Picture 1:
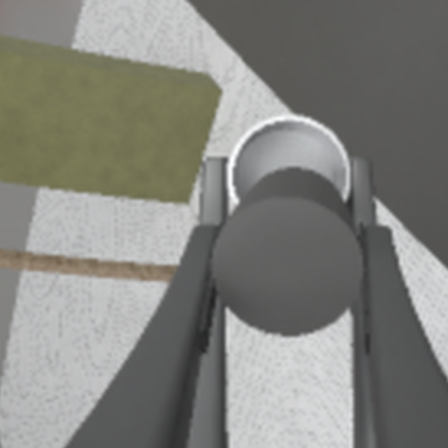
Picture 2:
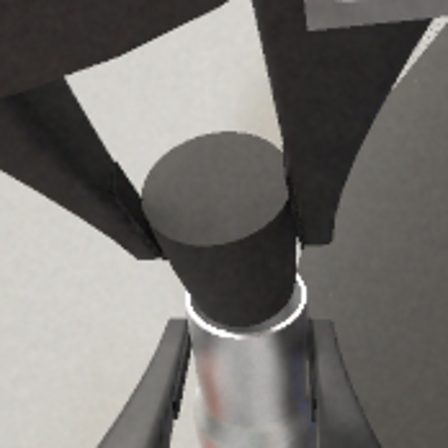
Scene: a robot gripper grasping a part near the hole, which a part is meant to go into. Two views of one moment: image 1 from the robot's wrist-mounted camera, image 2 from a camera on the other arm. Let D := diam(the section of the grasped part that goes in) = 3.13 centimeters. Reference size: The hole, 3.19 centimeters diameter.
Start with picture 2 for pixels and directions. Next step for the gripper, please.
Tilt the part's tail end 7 degrees to the right and 16 degrees further from the camera, pivoting on its leading end. Move the part 10.7 mm further from the camera. Then guide it straight in.
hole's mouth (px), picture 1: (289, 176)
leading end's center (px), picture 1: (294, 216)
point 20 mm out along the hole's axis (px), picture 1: (292, 175)
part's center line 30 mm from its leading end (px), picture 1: (288, 256)
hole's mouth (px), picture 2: (246, 294)
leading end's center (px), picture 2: (243, 282)
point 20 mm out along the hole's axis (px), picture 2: (241, 237)
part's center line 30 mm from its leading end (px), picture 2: (222, 207)
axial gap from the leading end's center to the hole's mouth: 13.4 mm
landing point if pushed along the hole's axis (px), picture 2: (246, 320)
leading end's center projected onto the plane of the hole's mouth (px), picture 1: (292, 214)
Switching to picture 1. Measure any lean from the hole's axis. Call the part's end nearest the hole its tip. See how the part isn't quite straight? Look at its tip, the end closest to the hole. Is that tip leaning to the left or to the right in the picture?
Right
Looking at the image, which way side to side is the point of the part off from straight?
Right
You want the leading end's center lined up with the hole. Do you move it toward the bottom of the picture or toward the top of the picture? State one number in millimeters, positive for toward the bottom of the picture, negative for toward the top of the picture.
-10.7
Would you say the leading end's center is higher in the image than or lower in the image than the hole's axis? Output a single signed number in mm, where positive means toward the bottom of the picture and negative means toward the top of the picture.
10.7
